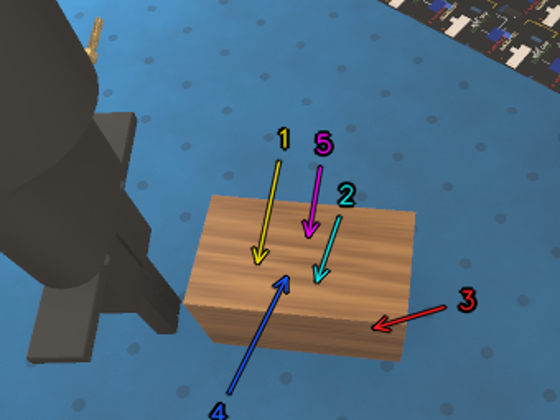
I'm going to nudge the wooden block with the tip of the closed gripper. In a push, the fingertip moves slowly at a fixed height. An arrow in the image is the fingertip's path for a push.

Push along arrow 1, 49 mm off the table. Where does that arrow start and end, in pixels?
From (279, 161) to (257, 262)

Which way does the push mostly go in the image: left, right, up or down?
down

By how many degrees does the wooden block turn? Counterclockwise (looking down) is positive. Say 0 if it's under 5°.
33
